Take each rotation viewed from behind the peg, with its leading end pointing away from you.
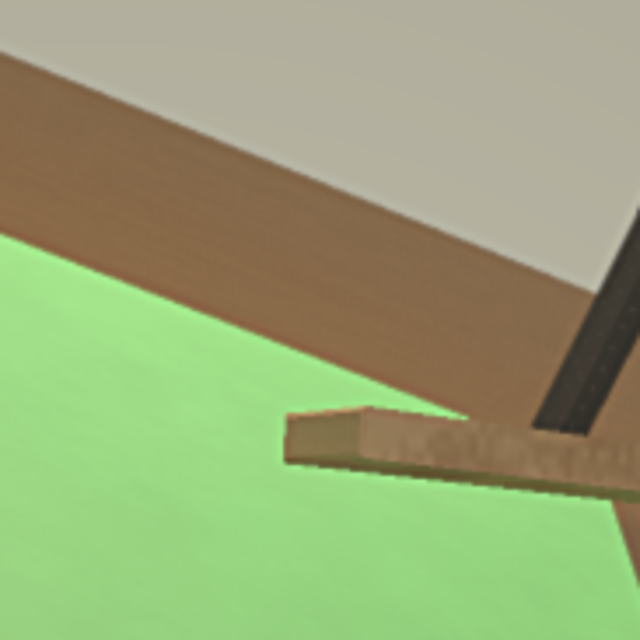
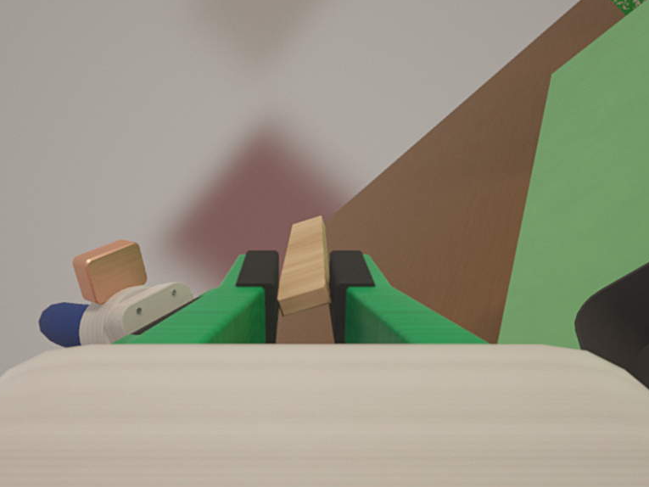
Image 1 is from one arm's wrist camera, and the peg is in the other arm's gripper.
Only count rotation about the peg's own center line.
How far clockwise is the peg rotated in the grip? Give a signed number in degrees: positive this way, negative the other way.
-18

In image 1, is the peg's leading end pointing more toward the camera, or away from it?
Toward
